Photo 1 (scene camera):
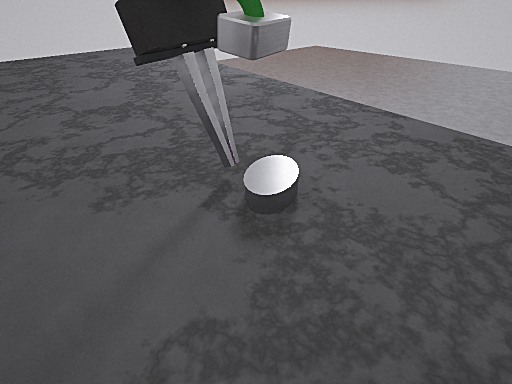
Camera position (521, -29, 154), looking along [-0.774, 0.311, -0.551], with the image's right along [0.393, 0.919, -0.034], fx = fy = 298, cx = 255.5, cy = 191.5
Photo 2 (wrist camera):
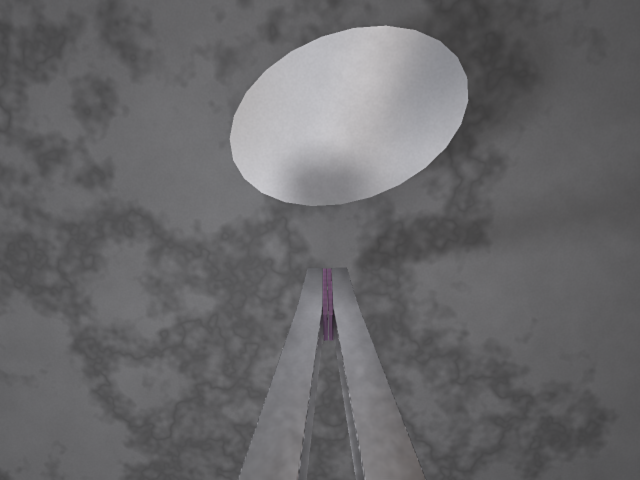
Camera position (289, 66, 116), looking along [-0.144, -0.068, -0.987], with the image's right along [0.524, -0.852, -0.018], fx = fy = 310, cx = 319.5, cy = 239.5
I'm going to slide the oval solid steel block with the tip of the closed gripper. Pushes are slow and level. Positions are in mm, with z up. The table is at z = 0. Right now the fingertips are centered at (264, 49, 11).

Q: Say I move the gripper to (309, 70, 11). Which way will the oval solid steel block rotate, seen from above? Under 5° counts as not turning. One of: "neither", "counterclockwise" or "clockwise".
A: neither

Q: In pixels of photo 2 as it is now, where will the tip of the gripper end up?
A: (346, 132)

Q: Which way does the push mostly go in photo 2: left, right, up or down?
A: up

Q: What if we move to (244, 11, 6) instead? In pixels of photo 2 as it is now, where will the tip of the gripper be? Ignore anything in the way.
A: (384, 369)

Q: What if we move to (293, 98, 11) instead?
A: (247, 126)
